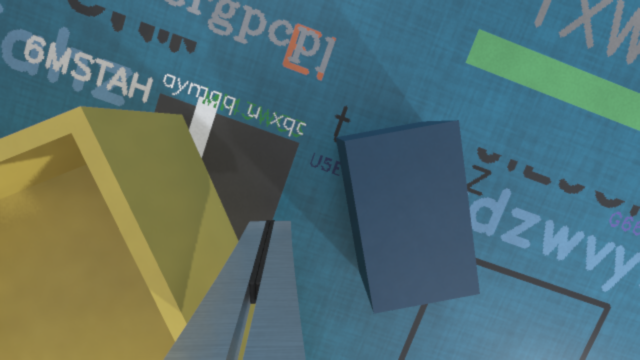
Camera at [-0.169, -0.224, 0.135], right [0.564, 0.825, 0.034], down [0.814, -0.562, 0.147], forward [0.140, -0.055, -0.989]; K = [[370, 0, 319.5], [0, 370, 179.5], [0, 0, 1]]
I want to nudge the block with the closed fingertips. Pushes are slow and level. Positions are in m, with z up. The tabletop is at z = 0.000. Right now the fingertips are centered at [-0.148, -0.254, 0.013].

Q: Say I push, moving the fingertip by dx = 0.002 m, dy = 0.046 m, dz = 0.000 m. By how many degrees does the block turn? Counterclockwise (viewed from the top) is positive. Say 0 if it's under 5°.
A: -37

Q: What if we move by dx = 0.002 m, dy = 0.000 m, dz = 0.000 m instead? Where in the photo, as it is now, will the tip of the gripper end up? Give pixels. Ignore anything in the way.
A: [273, 232]

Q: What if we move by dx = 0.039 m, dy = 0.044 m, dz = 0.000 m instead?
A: [439, 247]

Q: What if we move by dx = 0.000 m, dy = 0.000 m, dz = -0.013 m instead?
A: [274, 218]

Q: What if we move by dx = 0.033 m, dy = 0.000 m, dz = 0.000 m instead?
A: [326, 303]

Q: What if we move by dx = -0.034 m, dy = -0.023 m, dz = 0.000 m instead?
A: [153, 185]
